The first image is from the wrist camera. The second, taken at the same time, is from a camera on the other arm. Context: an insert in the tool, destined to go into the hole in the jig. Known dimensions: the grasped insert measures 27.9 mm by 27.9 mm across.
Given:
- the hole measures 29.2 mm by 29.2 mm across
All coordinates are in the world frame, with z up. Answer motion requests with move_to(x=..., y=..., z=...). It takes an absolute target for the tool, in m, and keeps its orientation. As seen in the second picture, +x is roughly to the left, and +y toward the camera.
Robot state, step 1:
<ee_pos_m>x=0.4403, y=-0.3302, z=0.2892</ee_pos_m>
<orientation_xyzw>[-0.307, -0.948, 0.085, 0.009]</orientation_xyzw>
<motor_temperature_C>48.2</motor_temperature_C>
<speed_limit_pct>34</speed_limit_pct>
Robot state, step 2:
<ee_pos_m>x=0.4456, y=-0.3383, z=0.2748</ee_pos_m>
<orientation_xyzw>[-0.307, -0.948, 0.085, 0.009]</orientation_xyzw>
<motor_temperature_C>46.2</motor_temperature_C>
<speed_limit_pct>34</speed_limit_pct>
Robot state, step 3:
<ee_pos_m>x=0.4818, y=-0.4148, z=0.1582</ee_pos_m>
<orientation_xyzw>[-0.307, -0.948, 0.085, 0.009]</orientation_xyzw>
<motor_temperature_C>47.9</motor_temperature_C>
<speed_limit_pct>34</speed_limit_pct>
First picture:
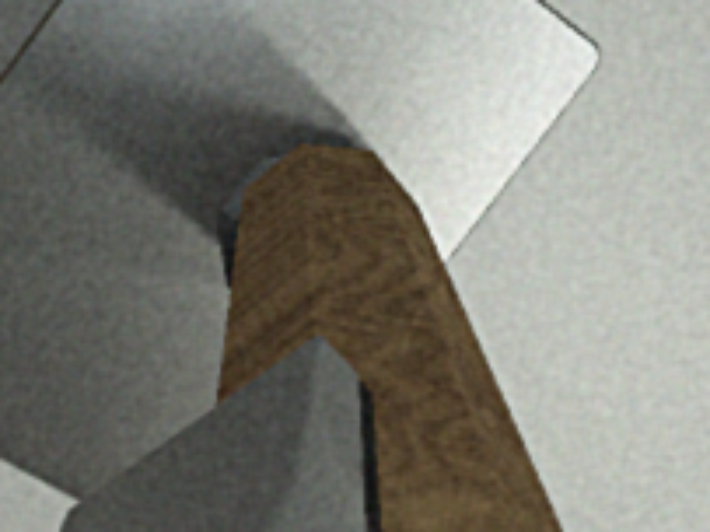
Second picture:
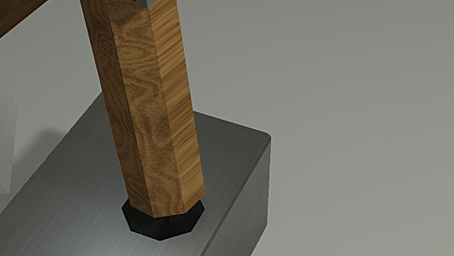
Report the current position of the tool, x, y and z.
x=0.4818, y=-0.4148, z=0.1582
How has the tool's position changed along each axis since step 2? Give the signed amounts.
x=0.0362, y=-0.0765, z=-0.1166
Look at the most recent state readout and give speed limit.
34%
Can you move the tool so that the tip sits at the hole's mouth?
move_to(x=0.4833, y=-0.4110, z=0.1524)
